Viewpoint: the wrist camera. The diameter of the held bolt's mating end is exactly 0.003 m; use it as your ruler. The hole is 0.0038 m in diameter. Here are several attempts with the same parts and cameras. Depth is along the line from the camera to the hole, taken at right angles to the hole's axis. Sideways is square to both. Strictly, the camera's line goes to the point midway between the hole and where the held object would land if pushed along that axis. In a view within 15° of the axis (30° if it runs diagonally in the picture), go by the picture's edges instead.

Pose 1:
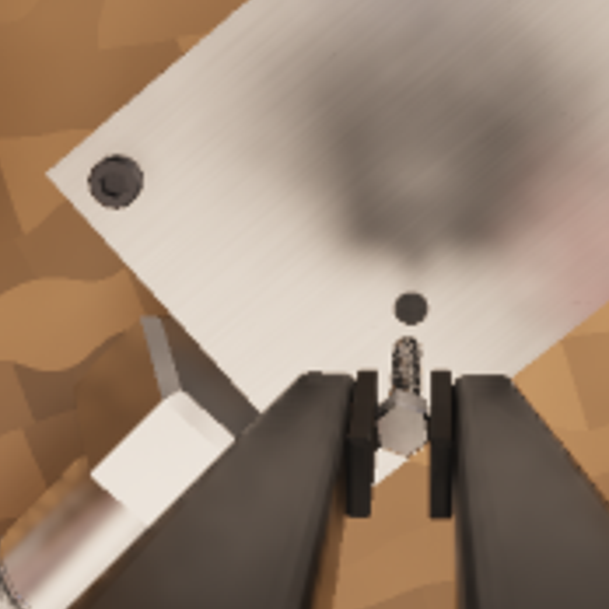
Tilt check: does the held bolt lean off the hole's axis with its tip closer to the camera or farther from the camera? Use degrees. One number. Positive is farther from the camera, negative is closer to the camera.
0
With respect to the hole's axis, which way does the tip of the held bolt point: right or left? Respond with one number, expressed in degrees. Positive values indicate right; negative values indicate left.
0

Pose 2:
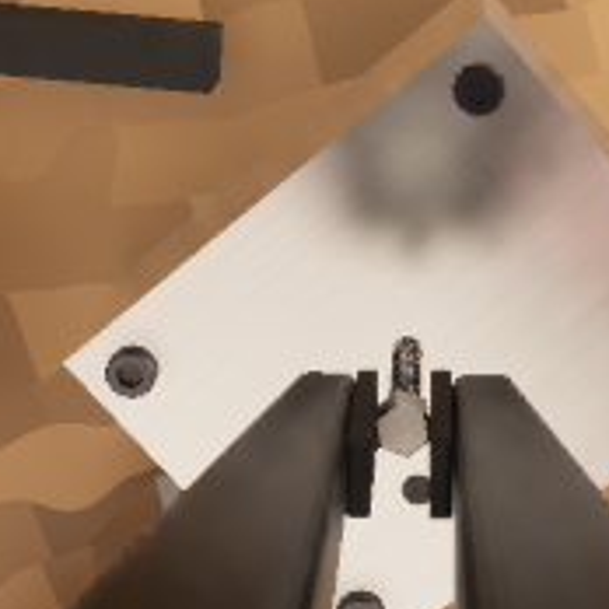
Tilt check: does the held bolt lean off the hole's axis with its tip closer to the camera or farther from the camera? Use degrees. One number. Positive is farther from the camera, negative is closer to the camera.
+2

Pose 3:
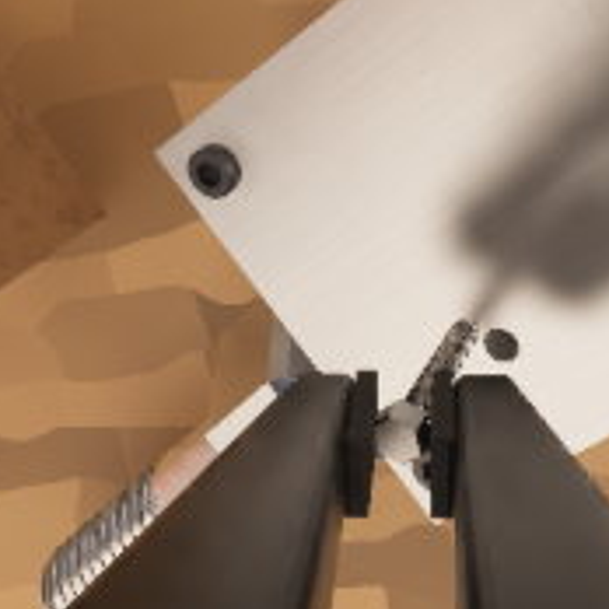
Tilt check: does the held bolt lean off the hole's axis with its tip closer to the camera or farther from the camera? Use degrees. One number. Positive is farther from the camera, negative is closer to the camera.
-2
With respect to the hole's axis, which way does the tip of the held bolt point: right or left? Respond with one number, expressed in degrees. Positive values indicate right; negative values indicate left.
-2

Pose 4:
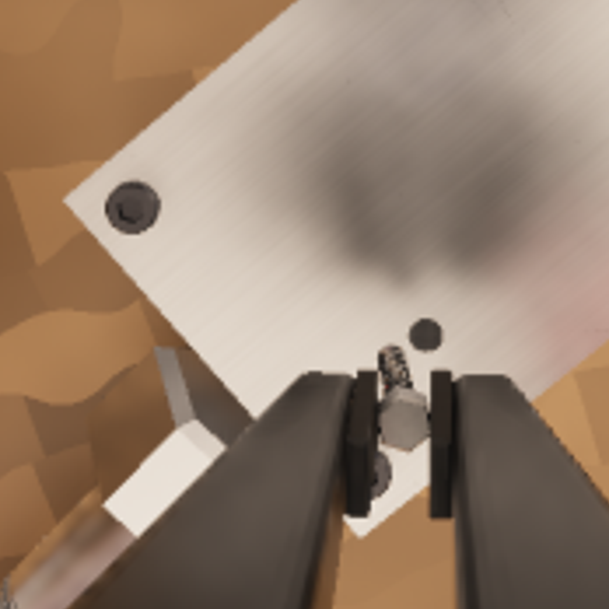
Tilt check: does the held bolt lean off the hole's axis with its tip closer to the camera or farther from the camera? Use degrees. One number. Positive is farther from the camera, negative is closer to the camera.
+2
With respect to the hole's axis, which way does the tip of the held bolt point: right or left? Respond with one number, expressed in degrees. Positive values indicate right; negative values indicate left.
-6

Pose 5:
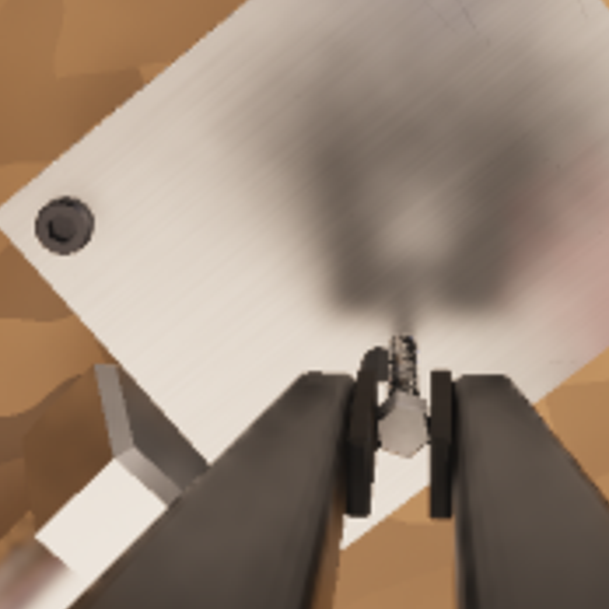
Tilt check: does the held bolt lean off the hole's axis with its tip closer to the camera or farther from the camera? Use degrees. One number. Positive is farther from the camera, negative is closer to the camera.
-1
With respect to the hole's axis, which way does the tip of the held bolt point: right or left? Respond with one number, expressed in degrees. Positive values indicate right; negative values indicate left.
-2

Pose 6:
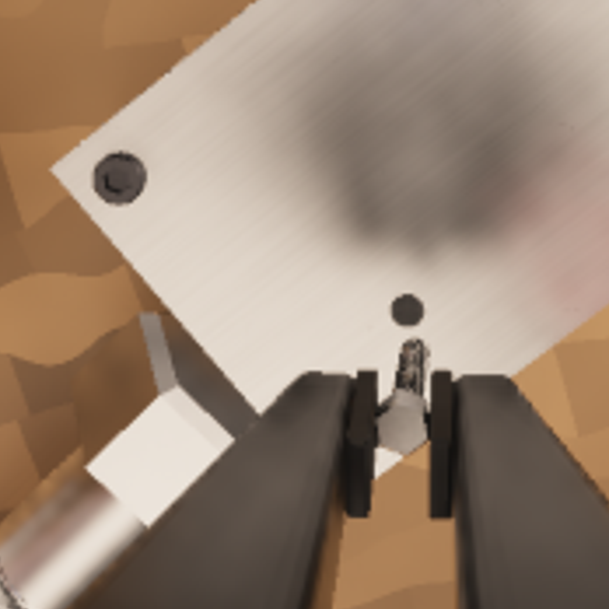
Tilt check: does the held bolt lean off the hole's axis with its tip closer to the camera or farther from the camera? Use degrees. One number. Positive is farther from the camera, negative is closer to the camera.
+1
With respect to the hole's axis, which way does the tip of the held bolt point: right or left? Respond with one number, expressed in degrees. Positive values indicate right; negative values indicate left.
+3

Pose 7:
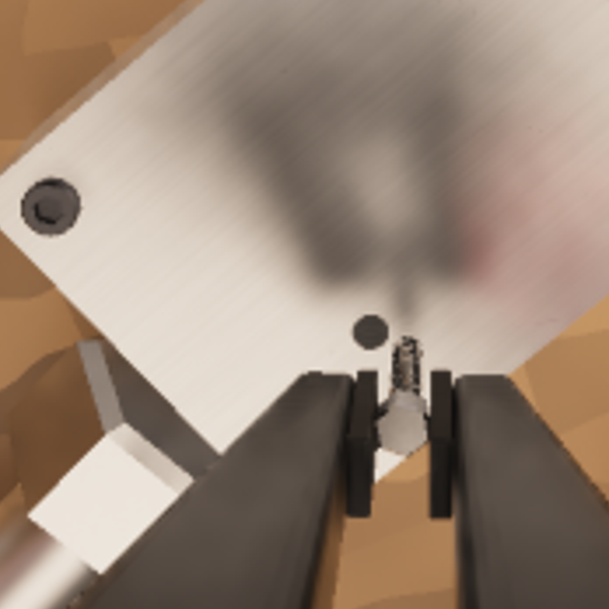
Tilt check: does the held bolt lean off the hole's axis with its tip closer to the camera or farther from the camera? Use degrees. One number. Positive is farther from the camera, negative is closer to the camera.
+3
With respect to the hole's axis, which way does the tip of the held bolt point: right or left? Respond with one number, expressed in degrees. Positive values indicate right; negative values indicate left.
+4

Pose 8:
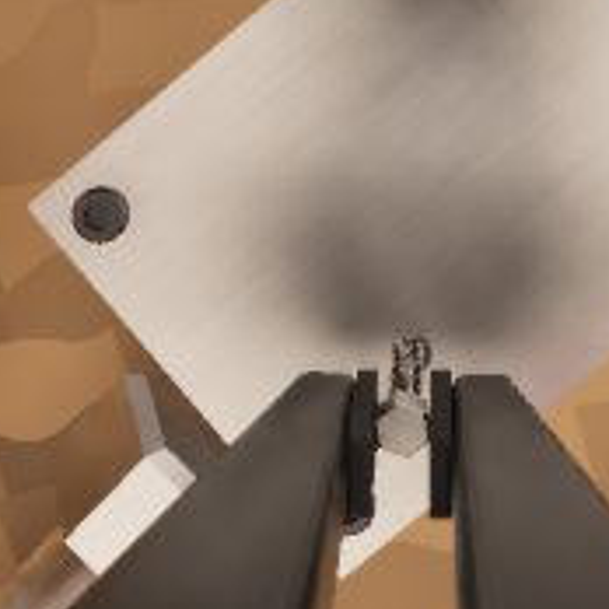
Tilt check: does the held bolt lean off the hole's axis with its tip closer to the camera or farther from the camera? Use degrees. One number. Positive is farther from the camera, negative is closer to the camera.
-6
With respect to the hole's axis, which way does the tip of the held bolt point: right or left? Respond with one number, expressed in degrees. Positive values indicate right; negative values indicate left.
-1
